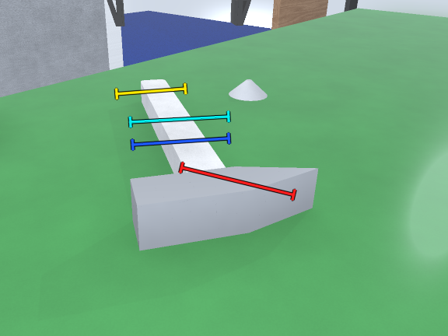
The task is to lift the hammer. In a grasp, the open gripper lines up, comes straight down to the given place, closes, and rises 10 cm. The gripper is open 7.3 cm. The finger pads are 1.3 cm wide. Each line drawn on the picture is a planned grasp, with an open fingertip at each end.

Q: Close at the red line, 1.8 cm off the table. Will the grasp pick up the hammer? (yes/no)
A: no
